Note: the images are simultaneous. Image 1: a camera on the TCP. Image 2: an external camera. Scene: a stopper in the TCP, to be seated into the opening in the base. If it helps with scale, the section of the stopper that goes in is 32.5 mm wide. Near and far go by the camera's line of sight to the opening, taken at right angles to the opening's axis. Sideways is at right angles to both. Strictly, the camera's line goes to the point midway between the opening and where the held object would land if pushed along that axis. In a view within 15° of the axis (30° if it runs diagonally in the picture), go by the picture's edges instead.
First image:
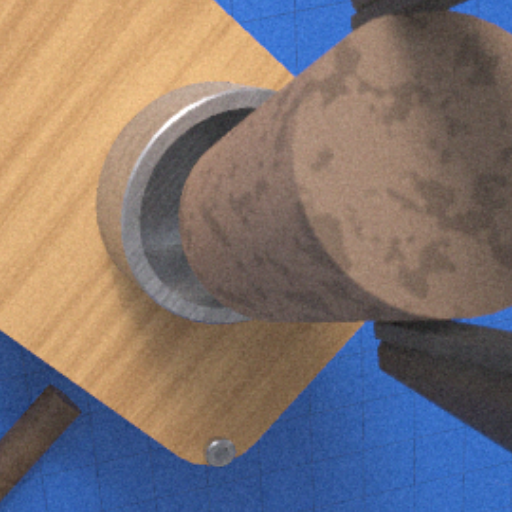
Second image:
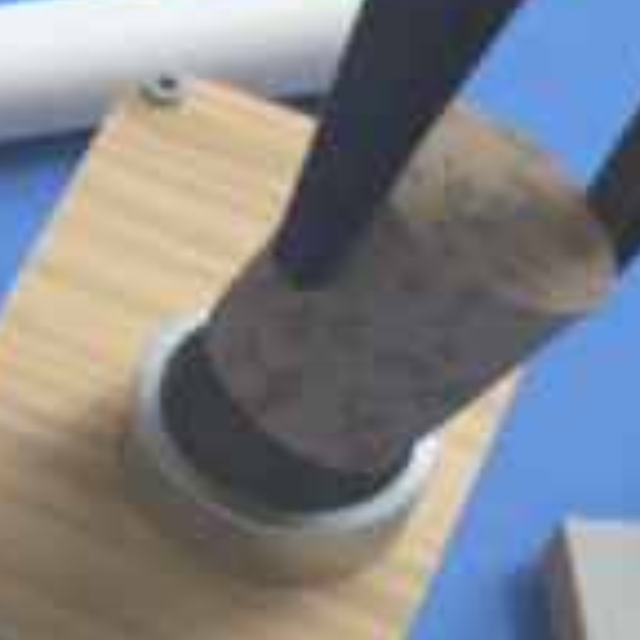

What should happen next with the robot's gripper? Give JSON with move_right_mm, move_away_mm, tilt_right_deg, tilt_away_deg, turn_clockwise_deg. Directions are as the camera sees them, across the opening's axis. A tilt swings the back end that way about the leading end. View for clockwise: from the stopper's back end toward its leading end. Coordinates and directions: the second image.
{"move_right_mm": -0.9, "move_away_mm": 1.0, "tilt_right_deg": -19, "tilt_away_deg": -15, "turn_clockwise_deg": 0}
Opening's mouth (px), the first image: [238, 211]
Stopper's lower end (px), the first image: [274, 223]
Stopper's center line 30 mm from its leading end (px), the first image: [402, 176]
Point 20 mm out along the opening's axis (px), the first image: [304, 243]
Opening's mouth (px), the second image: [287, 409]
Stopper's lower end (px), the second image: [307, 377]
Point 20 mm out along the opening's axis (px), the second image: [323, 320]
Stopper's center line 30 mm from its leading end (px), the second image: [455, 235]
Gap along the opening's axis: 9.1 mm
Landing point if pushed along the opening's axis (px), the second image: [291, 417]
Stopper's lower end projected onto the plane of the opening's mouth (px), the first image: [246, 210]
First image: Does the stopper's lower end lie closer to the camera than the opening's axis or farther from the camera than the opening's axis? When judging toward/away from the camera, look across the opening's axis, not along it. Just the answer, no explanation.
Farther
